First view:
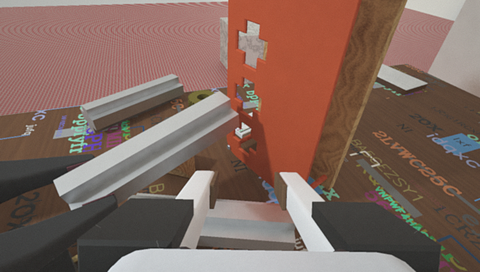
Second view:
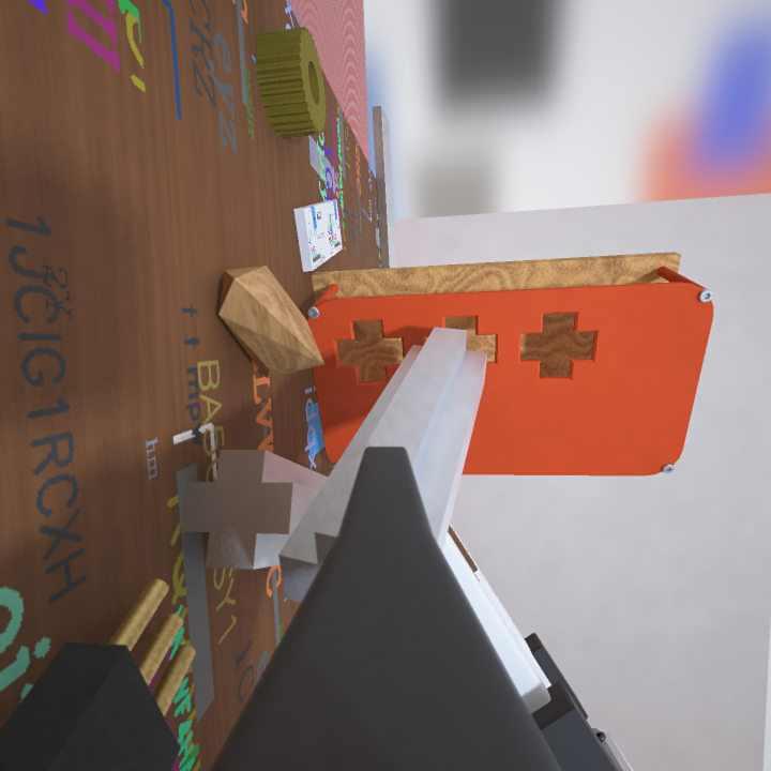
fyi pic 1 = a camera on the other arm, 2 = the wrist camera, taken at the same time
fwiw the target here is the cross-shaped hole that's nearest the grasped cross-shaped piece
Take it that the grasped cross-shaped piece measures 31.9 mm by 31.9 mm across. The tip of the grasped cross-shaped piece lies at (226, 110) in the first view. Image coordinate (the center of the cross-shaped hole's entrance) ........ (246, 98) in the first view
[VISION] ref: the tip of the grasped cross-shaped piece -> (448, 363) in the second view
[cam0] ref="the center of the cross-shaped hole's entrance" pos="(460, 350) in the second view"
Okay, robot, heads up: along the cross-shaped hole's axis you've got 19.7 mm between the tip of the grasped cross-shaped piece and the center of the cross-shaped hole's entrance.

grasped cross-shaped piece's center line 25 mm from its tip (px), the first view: (201, 125)
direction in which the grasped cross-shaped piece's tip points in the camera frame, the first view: [0.76, -0.50, 0.42]
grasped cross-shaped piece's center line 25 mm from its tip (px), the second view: (437, 389)
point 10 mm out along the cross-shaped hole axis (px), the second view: (461, 359)
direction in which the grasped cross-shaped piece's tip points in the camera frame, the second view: [0.29, -0.44, 0.85]
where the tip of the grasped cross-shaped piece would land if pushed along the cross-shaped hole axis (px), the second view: (448, 346)
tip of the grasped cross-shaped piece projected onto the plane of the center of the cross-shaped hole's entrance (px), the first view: (244, 103)
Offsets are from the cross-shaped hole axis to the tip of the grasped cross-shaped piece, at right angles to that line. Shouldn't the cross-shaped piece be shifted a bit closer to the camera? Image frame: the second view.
No
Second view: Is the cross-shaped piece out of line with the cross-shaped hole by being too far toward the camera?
Yes
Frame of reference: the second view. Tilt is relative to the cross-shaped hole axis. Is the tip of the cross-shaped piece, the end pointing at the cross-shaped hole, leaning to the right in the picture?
Yes
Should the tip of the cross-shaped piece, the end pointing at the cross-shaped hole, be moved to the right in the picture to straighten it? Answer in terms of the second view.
No
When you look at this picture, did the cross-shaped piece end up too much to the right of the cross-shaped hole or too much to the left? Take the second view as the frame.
left
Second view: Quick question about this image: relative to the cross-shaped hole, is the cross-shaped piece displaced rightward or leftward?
It's displaced leftward.
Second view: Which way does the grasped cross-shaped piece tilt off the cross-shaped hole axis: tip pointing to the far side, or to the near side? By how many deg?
0°
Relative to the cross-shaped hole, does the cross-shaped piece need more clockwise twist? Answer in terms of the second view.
No.
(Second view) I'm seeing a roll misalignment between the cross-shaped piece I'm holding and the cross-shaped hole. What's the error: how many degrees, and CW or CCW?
5° CW
